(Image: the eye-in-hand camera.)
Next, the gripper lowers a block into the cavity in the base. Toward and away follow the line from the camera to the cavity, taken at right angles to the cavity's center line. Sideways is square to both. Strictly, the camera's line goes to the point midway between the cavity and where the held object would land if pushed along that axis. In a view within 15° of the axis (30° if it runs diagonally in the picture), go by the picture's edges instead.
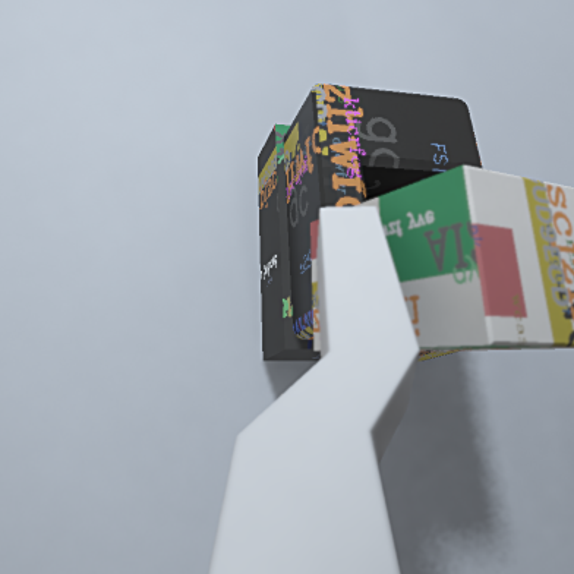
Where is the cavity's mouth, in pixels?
(420, 214)

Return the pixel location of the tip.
(360, 287)

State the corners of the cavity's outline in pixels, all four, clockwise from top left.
(365, 162), (457, 169), (479, 269), (378, 265)

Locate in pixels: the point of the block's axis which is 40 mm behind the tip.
(518, 259)

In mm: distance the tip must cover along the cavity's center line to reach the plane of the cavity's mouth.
7.4 mm

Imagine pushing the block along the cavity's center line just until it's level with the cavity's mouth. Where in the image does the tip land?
(348, 295)

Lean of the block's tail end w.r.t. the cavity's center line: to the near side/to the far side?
far side

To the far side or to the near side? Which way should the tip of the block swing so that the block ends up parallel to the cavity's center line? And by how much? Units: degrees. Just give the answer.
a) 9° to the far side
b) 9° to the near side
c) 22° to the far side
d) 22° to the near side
a

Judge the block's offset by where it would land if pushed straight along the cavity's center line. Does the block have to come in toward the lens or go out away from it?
out

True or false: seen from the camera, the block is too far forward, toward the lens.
True

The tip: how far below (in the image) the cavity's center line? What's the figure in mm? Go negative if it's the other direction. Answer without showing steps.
5.9

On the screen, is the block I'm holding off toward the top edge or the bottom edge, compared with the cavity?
bottom

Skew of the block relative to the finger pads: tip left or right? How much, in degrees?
left, 27°

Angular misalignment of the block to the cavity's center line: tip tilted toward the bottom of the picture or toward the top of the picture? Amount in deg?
up, 13°

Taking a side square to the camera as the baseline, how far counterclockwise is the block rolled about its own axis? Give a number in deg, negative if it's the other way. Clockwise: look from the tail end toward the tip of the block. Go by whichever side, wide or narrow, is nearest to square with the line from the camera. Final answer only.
-11

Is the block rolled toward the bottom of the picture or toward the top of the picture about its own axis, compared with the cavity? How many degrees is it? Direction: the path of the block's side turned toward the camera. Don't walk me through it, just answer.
0°
